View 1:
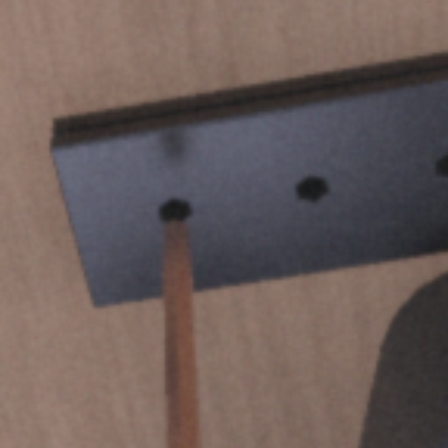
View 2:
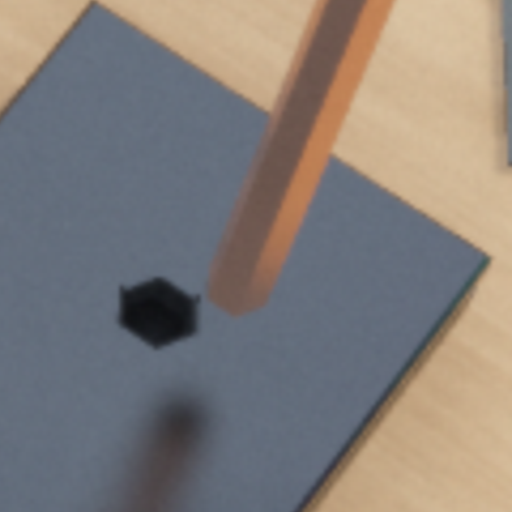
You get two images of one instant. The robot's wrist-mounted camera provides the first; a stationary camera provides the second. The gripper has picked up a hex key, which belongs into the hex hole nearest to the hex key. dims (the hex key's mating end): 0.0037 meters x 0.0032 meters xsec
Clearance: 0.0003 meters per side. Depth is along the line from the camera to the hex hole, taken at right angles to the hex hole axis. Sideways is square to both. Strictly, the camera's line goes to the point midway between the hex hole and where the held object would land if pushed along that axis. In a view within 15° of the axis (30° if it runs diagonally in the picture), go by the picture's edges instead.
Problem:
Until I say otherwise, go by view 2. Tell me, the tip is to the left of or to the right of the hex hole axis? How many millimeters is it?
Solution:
Right, 3.6 mm
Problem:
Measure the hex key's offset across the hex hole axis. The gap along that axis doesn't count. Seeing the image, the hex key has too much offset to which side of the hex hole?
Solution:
The right
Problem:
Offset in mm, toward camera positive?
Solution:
1.6 mm
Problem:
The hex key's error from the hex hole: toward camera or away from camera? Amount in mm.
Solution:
Toward camera, 1.6 mm.
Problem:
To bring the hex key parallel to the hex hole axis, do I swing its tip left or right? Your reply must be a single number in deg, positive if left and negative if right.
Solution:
0
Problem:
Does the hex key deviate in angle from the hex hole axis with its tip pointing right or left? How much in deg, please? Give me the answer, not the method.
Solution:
0 degrees
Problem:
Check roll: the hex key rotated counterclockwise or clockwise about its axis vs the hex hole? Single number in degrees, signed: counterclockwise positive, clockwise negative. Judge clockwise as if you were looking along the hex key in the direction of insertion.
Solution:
0
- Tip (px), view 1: x=176, y=229
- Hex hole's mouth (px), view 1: x=175, y=212
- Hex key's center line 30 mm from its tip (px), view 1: x=182, y=412
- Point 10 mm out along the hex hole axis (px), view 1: x=177, y=261
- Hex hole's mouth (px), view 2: x=158, y=308
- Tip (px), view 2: x=236, y=289
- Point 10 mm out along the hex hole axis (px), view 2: x=188, y=231
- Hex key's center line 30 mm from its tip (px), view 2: x=342, y=32
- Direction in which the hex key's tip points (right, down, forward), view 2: [0.01, 0.40, 0.92]
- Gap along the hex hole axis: 8.6 mm
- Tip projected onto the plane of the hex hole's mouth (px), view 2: x=209, y=354
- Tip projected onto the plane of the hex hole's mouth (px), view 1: x=175, y=189
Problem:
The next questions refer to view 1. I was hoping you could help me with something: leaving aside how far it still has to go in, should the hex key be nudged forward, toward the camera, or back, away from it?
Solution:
back
